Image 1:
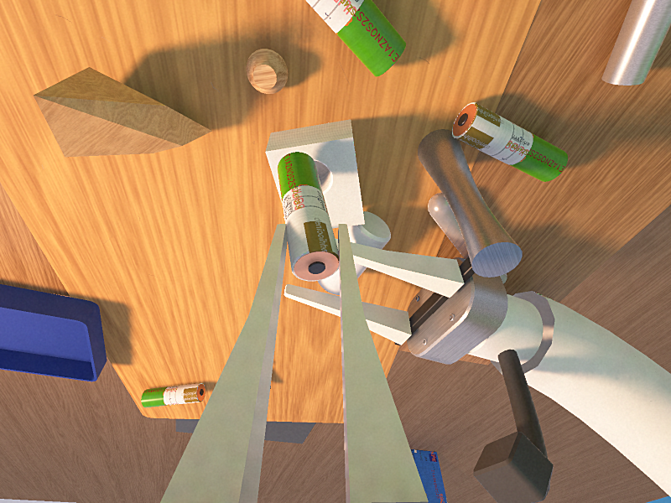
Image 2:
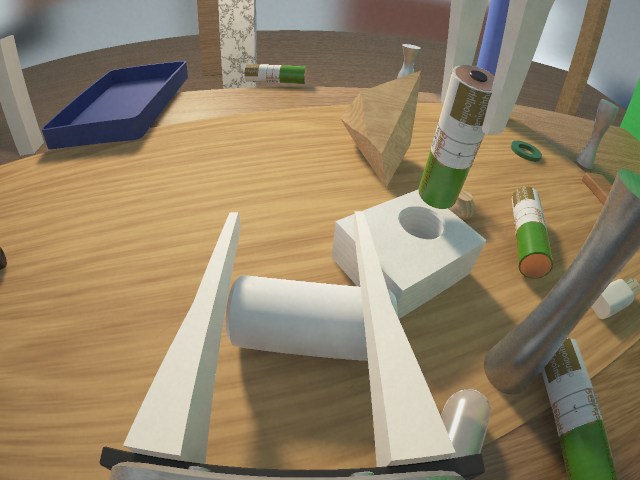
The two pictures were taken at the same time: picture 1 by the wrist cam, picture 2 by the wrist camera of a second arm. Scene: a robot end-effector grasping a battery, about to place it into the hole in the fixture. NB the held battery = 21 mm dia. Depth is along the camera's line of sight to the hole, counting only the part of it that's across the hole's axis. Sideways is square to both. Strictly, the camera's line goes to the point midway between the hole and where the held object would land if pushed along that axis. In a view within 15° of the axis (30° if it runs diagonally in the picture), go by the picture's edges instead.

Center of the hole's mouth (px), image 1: (311, 179)
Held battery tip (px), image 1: (296, 168)
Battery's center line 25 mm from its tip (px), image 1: (302, 197)
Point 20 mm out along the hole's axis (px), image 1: (310, 197)
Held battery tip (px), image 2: (437, 193)
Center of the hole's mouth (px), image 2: (422, 222)
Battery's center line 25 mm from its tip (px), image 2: (450, 159)
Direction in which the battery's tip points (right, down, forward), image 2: [-0.01, 0.56, 0.83]
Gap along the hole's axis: 10 mm
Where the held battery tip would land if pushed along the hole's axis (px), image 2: (433, 208)
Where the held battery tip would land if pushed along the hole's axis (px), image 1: (297, 159)
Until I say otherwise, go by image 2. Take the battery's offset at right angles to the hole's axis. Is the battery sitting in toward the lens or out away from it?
out
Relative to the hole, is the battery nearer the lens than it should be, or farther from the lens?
Farther
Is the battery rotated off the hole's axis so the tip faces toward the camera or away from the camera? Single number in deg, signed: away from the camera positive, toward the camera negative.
12.1
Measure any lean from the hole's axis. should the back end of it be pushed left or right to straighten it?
left
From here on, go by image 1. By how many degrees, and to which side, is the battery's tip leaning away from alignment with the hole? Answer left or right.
11.1 degrees, left
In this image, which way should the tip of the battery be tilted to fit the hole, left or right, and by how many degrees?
Right, 11.1 degrees
